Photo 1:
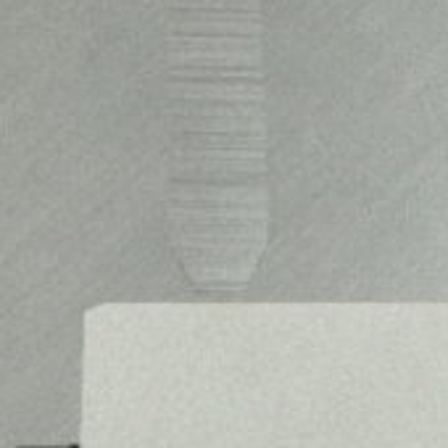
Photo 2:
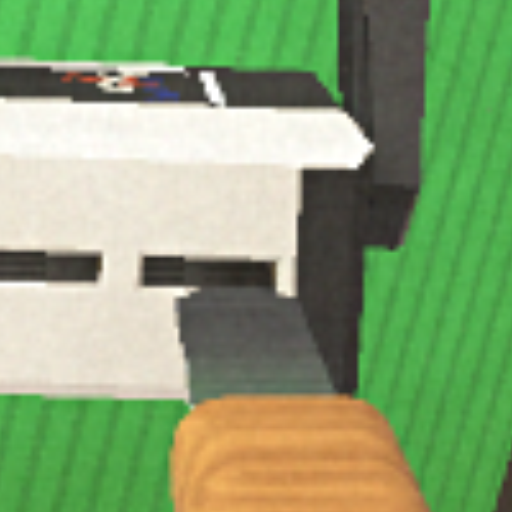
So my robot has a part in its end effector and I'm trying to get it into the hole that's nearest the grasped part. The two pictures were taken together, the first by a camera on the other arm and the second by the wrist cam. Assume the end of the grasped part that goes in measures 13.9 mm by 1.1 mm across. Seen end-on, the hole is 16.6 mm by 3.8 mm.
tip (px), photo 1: (218, 291)
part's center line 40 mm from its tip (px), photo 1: (215, 53)
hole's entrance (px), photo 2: (210, 274)
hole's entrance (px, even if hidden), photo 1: (234, 348)
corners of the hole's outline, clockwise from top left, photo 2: (142, 256), (279, 261), (278, 292), (141, 287)
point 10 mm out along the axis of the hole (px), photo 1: (233, 282)
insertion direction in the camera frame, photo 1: [0.00, 0.92, -0.40]
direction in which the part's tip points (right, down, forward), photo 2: [-0.01, -0.23, 0.97]
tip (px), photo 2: (231, 289)
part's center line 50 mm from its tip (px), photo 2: (261, 394)
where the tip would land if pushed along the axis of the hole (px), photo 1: (219, 348)
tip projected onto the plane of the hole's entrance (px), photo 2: (227, 275)
